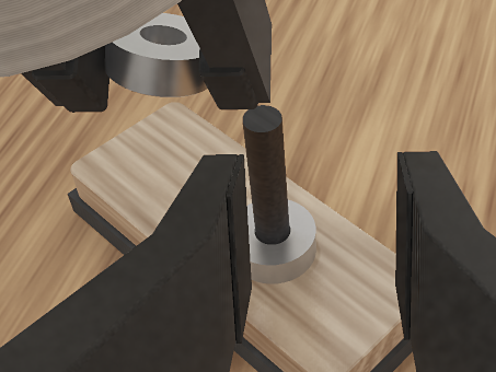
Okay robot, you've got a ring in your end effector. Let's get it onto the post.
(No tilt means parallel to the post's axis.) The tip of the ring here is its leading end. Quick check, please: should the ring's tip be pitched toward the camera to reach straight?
No

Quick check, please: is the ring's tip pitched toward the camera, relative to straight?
Yes

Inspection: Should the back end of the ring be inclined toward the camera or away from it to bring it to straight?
The back end should be inclined 12° toward the camera.

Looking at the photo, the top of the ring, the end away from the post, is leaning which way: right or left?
right

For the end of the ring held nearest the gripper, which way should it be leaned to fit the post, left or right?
left

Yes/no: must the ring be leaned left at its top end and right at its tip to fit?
yes

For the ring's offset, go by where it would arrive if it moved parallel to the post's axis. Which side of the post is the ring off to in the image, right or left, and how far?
Left, 19 mm
